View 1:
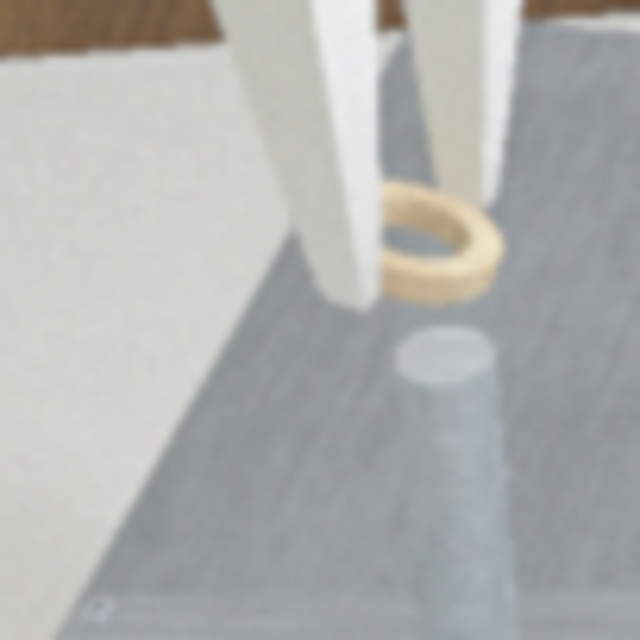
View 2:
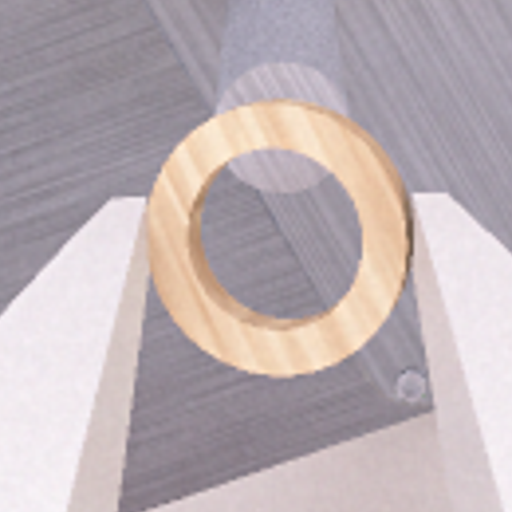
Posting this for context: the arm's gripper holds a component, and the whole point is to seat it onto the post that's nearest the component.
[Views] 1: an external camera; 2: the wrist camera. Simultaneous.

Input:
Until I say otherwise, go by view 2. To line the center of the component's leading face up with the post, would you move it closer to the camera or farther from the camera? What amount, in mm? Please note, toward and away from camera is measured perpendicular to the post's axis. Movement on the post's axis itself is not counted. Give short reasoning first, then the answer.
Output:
View 2: leading end at x=285, y=230, post at x=282, y=127
View 1: leading end at x=406, y=256, post at x=444, y=354
Let g be the gap along the axis, d the offset away from view 2's camera, and s the offset to the right in view 2
s ≈ 0.1 mm
In view 2 it looks 9.9 mm out along the axis: 0.32 g + 0.95 d = 9.9
In view 1 it looks 14.6 mm out along the axis: 0.81 g + 0.36 d - 0.46 s = 14.6
Solving: g = 15.8 mm, d = 5.1 mm
Answer: 5.1 mm closer
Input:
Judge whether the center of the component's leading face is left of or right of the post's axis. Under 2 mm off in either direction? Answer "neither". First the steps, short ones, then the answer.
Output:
Leading end at x=285, y=230, post at x=282, y=127
Gap along the axis ≈ 15.8 mm
Pushed straight on, it lands at x=283, y=173
Its miss has a component of 0.6 px right
Scale that way ≈ 9.31 px/mm
Offset = 0.6 / 9.31 = 0.1 mm
Answer: neither
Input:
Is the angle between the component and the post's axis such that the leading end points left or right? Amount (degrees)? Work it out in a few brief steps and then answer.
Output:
Leading end at x=285, y=230
10 mm back along its center line: x=261, y=249
If it were straight, that would be at x=286, y=271
The difference has a component of 24.5 px left
At about 10.78 px/mm, that's 24.5 / 10.78 = 2.3 mm
Its back end leans asin(2.3 / 10) = 13° that way, so its leading end points right
Answer: 13° right
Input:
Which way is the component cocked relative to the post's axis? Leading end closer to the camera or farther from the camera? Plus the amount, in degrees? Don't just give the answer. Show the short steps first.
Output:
Leading end at x=285, y=230
10 mm back along its center line: x=261, y=249
If it were straight, that would be at x=286, y=271
The difference has a component of 21.0 px closer to the camera
At about 10.24 px/mm, that's 21.0 / 10.24 = 2.1 mm
Its back end leans asin(2.1 / 10) = 12° that way, so its leading end points farther from the camera
Answer: 12° farther
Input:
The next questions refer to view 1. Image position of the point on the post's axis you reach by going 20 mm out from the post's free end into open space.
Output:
x=433, y=241
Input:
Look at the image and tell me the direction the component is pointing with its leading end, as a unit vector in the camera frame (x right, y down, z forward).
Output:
[-0.29, 0.87, 0.41]
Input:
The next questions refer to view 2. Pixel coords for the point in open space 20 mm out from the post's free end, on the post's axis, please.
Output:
x=283, y=195
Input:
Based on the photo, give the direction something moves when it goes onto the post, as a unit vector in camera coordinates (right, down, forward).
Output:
[-0.01, -0.15, 0.99]
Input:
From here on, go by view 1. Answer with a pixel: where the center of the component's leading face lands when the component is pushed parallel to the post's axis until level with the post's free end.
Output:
x=414, y=345
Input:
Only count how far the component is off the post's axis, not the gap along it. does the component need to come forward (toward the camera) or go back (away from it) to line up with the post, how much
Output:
forward, 3.1 mm
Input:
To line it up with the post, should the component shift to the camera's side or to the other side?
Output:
the camera's side
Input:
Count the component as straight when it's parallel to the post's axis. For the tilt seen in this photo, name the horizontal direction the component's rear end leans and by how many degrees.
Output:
Right, 18°
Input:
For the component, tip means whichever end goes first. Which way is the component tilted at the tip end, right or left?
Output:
Left
